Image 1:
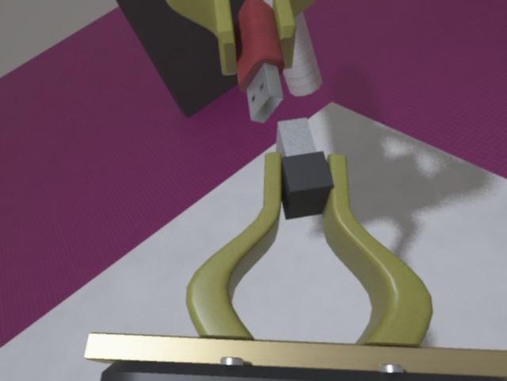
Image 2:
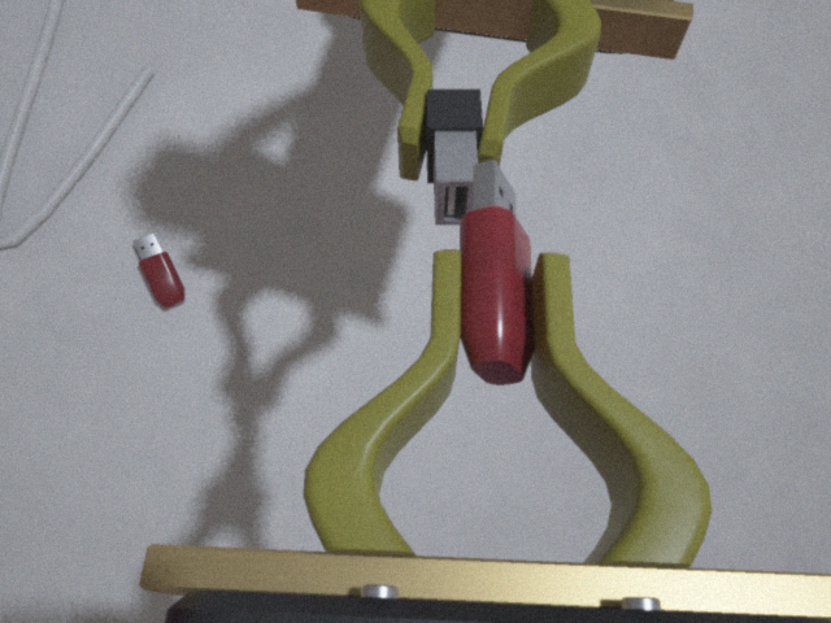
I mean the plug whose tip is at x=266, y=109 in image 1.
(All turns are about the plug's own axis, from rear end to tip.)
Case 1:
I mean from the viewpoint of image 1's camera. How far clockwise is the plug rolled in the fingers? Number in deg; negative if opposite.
+27.1

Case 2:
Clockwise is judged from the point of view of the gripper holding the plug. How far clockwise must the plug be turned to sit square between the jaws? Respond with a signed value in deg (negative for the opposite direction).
+27.1

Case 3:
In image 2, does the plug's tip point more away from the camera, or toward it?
Away

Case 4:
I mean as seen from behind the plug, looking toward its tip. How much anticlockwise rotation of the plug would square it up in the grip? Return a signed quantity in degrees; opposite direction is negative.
-27.1

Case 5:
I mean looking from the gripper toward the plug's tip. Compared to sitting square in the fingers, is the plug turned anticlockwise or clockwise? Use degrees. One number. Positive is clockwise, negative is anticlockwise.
-27.1
